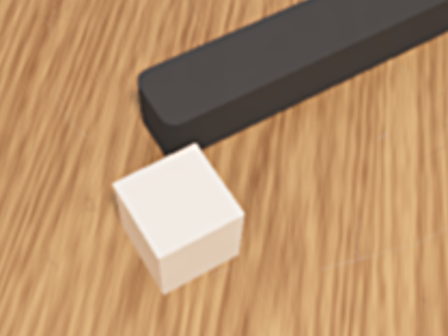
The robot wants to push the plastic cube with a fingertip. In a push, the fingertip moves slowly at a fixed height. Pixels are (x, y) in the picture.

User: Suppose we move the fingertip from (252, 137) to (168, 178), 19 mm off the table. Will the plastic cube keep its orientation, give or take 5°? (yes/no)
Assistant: no

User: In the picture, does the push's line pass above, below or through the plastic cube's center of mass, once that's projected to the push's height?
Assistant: Above it

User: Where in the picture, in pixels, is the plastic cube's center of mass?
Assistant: (179, 221)

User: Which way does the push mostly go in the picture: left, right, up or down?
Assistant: left
